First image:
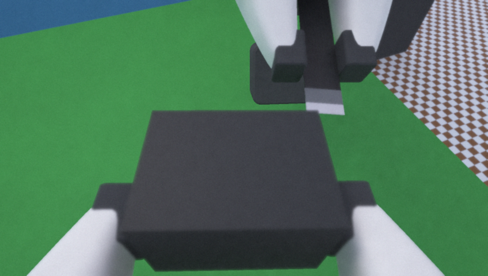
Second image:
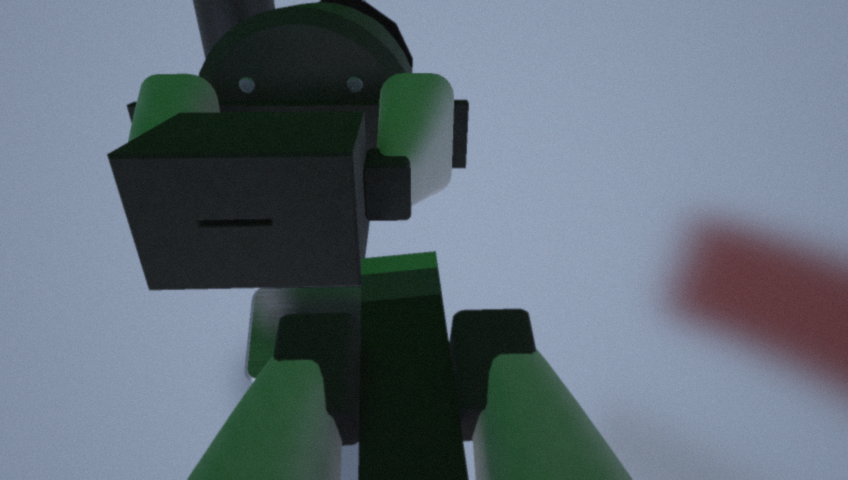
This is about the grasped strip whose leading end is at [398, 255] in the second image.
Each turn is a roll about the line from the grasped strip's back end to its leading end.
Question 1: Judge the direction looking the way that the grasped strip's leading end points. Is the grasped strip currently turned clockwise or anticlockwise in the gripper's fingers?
anticlockwise
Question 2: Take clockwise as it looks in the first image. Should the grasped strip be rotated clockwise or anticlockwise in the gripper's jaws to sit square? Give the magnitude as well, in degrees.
anticlockwise, 4°
